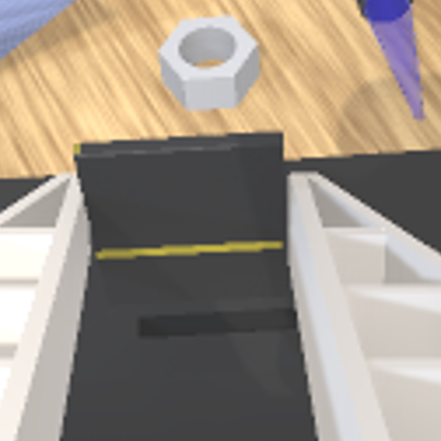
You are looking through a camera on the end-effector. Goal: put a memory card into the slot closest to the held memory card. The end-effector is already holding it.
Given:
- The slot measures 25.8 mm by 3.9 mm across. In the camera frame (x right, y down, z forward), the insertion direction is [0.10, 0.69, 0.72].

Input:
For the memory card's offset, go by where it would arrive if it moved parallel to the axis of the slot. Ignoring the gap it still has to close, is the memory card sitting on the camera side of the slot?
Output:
Yes

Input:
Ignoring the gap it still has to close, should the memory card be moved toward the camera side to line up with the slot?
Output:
No
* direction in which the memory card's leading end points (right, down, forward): [0.08, 0.58, 0.81]
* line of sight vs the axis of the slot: 40 deg
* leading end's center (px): [199, 295]

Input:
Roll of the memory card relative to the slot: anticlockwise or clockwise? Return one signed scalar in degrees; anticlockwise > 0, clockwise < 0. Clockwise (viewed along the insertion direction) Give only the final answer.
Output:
0
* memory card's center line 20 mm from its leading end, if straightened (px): [184, 187]
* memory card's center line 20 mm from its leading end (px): [186, 205]
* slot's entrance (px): [231, 322]

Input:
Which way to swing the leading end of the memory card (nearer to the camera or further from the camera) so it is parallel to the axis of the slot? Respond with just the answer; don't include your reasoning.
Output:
nearer
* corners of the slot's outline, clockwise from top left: [138, 316], [324, 305], [326, 327], [137, 338]

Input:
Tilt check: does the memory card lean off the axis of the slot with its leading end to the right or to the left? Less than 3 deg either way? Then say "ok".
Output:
ok
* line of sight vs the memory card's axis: 33 deg
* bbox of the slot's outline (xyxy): [137, 305, 326, 338]
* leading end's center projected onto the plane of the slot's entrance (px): [204, 332]

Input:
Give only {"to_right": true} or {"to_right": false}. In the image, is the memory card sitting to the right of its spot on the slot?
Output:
{"to_right": false}
